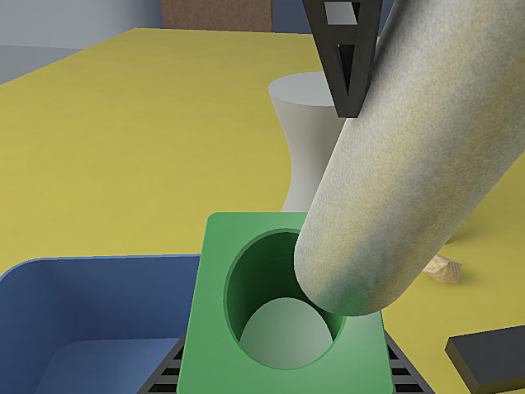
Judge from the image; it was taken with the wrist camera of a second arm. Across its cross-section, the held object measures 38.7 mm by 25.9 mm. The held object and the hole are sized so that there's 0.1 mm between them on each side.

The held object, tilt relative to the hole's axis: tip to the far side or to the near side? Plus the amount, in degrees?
4 degrees to the far side
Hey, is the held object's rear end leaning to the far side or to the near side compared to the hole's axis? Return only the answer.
Near side
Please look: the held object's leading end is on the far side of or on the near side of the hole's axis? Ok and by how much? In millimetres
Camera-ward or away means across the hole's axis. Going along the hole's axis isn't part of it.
8 mm to the far side
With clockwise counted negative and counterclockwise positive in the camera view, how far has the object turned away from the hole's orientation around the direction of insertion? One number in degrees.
-31°
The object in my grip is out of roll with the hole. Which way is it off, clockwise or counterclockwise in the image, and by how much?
Clockwise, by 31°.
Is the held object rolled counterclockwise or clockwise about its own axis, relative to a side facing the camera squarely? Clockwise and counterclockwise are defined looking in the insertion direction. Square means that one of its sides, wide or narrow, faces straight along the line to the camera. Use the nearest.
Clockwise
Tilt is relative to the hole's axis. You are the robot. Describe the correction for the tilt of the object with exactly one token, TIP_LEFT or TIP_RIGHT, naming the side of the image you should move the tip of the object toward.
TIP_RIGHT
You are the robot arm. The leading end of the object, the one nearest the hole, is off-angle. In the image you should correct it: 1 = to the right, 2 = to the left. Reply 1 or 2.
1
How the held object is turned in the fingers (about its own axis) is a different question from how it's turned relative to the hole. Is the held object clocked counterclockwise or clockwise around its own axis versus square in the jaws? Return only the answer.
Clockwise
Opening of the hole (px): (286, 289)
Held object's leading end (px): (360, 249)
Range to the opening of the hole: 9.4 cm
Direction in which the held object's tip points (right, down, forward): [-0.25, 0.54, 0.81]
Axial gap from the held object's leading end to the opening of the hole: 7 mm
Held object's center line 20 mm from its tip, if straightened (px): (374, 169)
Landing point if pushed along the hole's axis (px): (356, 269)
